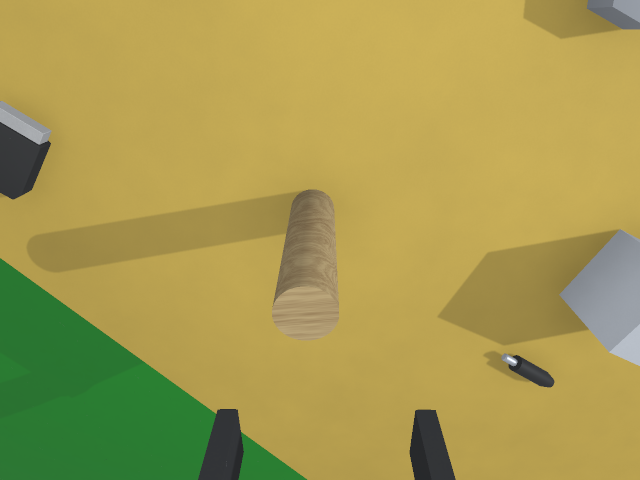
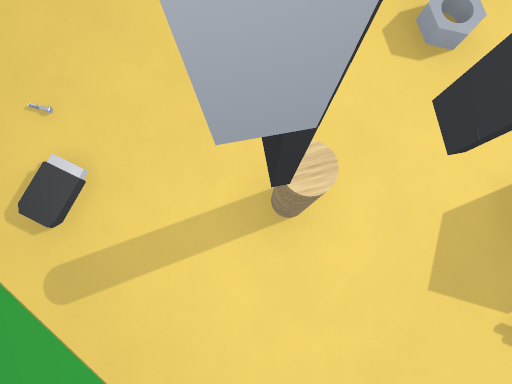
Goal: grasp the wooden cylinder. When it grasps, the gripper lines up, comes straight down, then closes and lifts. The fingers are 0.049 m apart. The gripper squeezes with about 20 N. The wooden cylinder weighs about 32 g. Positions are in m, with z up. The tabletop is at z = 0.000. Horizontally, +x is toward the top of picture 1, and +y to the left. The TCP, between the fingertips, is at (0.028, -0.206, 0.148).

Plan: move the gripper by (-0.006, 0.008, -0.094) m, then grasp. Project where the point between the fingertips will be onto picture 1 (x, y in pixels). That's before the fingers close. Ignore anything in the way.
(310, 271)

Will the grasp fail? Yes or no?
No
